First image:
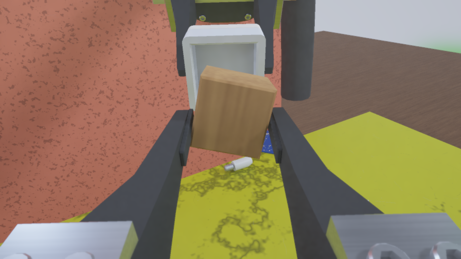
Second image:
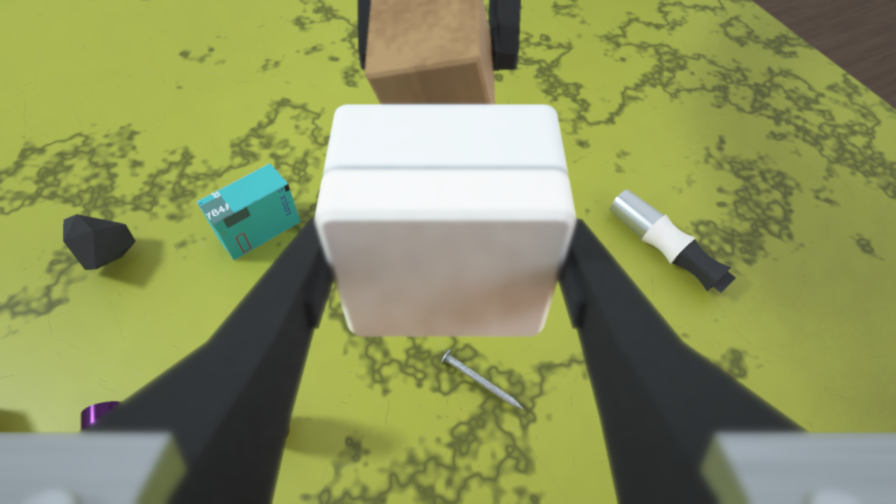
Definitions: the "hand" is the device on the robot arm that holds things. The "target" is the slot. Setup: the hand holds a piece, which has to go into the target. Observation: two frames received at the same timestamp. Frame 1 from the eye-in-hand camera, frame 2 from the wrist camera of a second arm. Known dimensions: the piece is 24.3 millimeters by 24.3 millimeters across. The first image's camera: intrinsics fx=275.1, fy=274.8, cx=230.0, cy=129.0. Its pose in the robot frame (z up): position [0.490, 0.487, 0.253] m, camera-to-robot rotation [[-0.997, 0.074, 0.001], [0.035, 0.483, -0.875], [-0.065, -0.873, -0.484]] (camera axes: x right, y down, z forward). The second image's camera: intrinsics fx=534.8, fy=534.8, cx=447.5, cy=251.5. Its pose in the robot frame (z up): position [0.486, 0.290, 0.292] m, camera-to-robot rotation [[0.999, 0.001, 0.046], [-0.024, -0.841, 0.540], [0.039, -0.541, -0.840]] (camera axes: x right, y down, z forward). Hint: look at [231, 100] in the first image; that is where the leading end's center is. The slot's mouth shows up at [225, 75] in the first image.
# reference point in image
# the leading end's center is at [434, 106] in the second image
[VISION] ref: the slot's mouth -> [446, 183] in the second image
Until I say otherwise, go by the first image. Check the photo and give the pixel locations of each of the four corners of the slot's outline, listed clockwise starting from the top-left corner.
[191, 45], [256, 43], [255, 102], [197, 104]
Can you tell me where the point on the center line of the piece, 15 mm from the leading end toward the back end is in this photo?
[231, 110]
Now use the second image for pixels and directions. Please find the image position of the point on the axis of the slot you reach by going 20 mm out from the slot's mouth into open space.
[446, 116]
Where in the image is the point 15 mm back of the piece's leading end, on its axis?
[436, 55]
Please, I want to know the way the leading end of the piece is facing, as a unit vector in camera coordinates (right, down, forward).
[-0.01, 0.91, -0.40]
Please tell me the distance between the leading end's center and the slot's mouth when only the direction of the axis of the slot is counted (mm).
24.8
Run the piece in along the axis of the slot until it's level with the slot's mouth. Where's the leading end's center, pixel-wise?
[433, 187]
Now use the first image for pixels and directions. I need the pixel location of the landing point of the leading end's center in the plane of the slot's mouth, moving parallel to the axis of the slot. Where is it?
[230, 77]
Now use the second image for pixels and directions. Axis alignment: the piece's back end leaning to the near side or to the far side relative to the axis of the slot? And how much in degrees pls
12° to the near side
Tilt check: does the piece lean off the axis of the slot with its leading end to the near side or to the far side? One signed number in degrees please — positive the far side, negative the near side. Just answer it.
12
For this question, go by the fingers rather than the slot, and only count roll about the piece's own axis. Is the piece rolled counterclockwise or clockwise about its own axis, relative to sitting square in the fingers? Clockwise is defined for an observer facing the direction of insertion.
clockwise
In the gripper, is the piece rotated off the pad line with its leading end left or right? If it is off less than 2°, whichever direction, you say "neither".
neither
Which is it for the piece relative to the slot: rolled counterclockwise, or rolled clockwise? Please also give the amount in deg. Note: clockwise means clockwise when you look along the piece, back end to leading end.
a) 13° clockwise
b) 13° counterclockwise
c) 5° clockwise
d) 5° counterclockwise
a
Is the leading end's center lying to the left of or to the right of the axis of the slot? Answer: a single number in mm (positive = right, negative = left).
-2.5
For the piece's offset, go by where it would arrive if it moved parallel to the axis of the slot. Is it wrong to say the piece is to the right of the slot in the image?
Yes
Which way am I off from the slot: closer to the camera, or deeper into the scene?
Deeper into the scene.
